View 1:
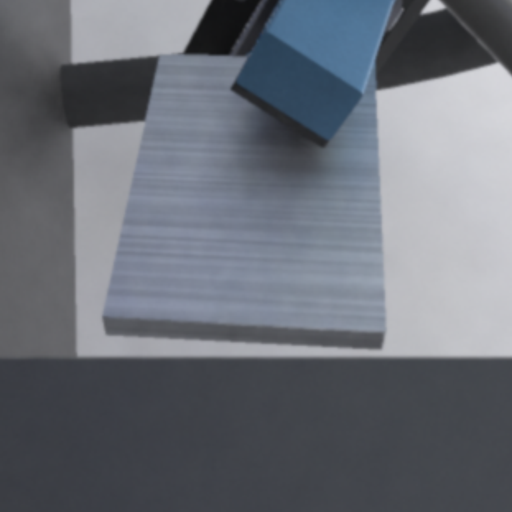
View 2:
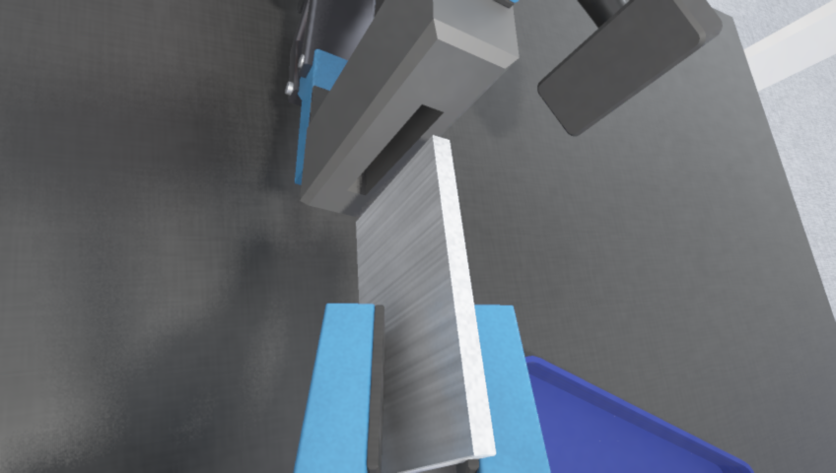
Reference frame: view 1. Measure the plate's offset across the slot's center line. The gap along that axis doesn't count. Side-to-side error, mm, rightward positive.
-0.8 mm

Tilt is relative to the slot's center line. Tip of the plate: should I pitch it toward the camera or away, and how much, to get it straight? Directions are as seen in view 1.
Toward, 3°

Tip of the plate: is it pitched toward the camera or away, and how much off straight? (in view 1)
Away, 3°

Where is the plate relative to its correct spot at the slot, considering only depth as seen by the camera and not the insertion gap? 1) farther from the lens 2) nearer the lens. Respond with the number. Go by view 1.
2

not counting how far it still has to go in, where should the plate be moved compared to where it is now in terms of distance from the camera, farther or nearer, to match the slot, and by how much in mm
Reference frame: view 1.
farther, 2.6 mm

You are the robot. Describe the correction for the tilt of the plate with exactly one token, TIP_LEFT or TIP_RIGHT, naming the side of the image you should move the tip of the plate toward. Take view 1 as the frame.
TIP_RIGHT

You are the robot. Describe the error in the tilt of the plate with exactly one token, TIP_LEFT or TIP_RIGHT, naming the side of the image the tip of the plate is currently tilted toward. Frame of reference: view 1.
TIP_LEFT

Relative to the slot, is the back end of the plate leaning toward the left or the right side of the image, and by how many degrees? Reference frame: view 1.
Toward the right side, 4 degrees
